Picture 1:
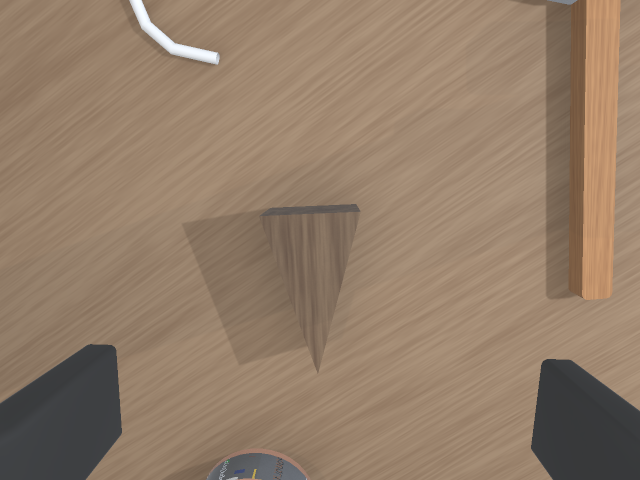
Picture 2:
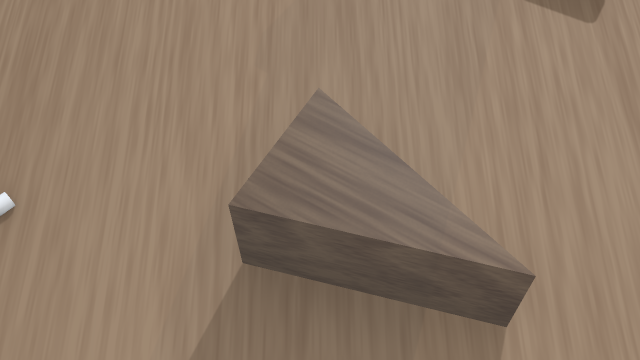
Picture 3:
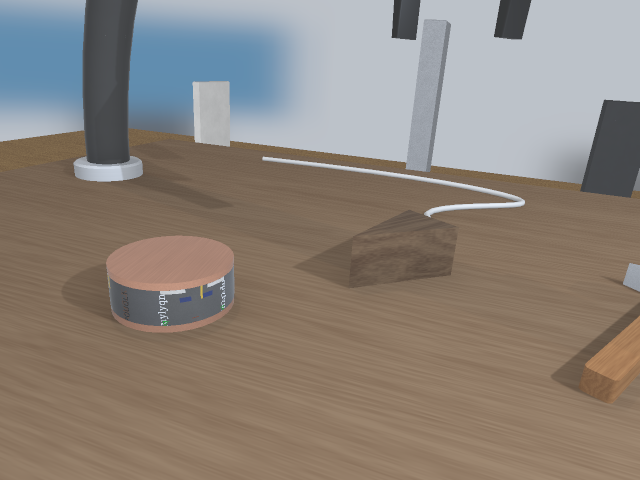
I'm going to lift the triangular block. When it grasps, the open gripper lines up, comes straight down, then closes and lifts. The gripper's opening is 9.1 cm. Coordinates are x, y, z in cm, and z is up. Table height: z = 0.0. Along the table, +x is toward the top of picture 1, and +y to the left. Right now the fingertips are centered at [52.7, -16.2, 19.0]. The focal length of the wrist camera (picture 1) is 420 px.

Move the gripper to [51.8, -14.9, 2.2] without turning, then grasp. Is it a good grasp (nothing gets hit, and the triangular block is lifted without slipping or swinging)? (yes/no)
yes

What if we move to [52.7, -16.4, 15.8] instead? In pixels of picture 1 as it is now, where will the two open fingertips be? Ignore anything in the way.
[181, 334] and [492, 344]

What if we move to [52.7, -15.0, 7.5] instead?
[212, 266] and [398, 271]

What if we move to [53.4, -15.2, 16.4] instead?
[128, 321] and [456, 331]

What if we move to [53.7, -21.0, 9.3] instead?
[334, 256] and [543, 262]
